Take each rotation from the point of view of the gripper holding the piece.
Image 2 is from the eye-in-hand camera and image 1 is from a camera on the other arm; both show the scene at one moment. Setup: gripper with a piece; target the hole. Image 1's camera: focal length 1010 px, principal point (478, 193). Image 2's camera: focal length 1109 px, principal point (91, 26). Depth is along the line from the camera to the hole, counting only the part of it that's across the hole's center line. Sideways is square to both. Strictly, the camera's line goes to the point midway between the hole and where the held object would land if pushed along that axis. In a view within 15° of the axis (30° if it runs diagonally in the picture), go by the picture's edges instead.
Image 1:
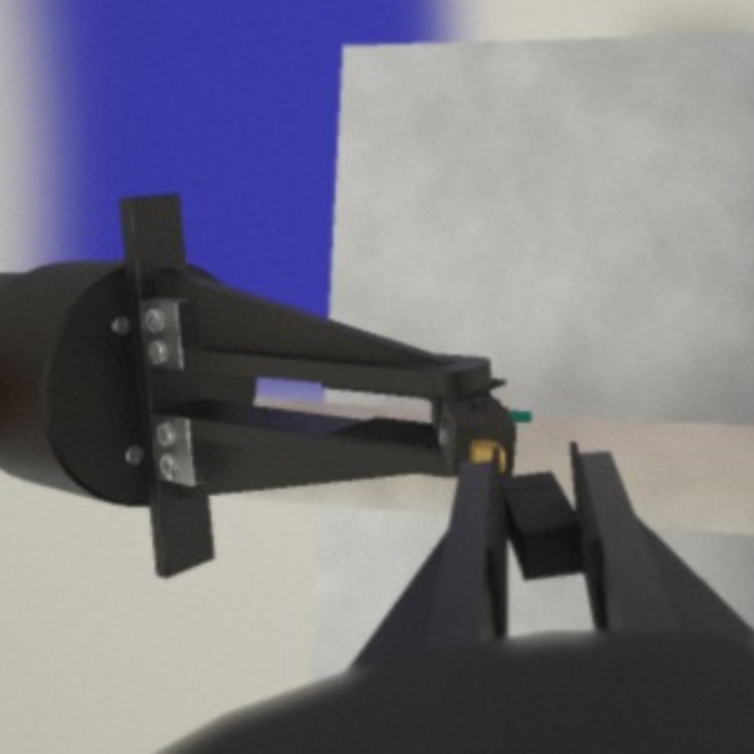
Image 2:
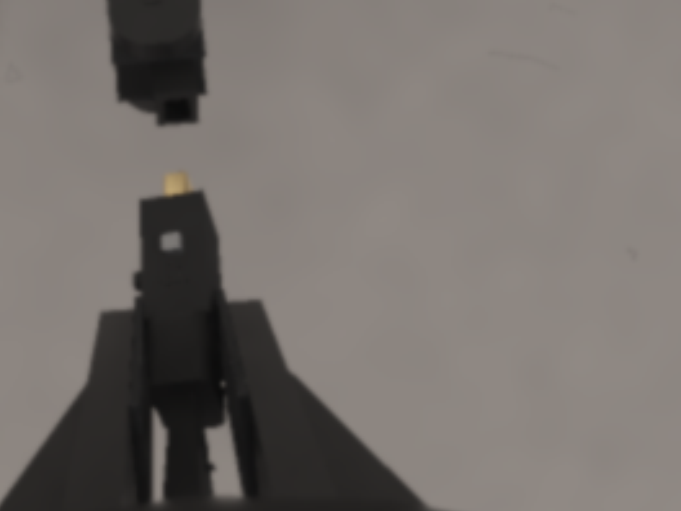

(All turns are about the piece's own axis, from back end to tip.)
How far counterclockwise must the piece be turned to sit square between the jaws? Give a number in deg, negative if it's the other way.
-10

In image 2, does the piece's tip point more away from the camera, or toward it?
away
